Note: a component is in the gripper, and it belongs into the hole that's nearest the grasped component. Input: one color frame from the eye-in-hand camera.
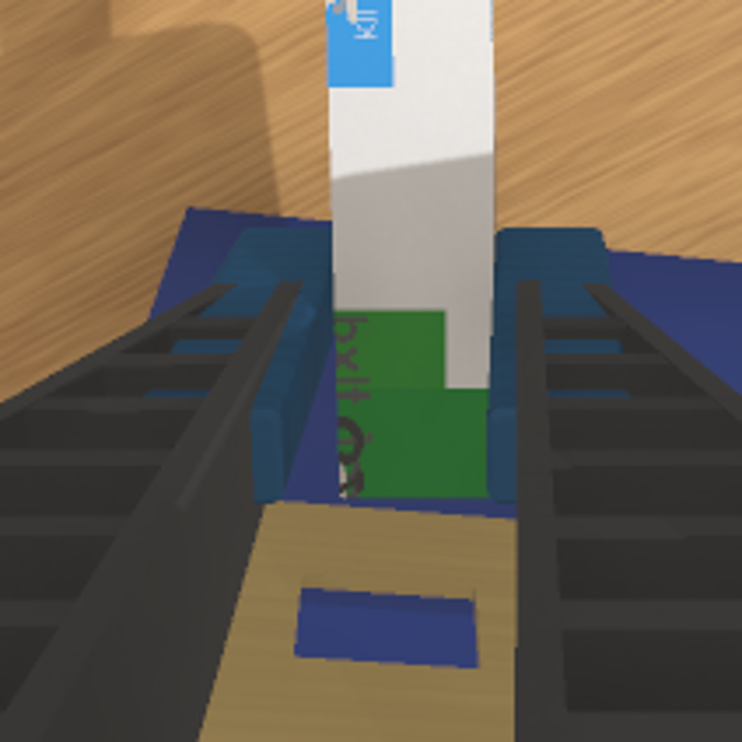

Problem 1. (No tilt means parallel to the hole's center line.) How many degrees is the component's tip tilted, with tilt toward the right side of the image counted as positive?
8°

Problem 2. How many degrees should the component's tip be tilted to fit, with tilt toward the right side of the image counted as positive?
-8°

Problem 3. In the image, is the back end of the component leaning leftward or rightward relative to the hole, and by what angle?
Leftward, 8°

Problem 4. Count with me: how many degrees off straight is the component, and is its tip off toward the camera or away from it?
6 degrees, toward the camera.

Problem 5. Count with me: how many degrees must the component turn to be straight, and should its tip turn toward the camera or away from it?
6 degrees, away from the camera.

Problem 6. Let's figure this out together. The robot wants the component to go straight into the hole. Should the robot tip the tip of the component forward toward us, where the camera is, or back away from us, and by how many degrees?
Back away from us, 6 degrees.

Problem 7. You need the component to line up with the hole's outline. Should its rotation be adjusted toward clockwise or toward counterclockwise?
It should be adjusted toward counterclockwise.

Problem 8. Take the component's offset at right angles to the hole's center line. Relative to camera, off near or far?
Near

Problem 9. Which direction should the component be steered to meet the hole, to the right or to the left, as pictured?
It should be steered to the left.
